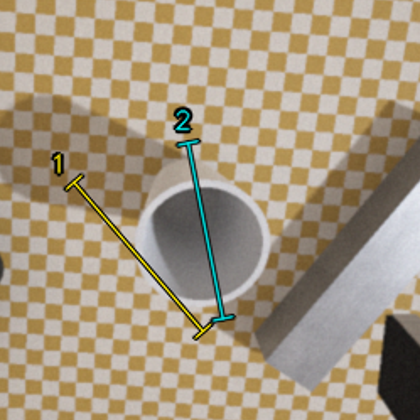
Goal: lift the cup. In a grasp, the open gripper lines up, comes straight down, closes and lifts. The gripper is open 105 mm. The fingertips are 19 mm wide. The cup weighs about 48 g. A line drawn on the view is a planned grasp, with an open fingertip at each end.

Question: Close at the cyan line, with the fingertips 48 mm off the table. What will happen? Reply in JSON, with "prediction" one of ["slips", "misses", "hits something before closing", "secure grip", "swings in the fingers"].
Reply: {"prediction": "secure grip"}
